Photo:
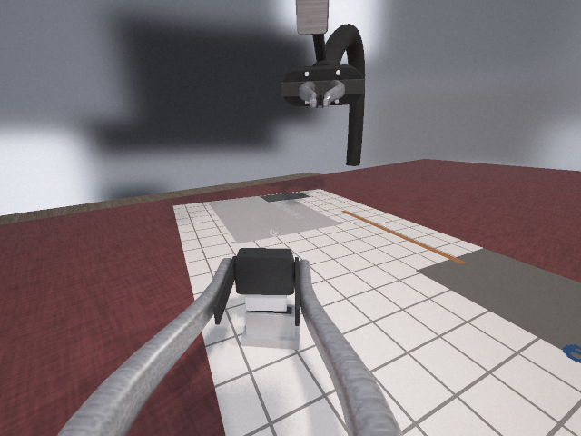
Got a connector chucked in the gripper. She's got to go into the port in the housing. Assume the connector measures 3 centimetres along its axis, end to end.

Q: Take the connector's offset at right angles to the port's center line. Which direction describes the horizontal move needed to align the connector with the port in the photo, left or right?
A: Right

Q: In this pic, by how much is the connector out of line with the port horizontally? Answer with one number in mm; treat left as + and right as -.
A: +2 mm

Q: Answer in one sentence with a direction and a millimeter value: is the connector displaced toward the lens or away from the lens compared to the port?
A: It is displaced 1 mm away from the lens.

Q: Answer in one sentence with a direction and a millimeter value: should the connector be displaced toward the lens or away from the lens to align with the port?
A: It should be displaced 1 mm toward the lens.

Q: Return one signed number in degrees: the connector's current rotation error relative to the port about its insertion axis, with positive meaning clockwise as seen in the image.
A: -5

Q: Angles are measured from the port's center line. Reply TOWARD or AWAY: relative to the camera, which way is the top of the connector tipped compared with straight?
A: TOWARD

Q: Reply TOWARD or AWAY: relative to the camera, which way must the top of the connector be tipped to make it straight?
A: AWAY
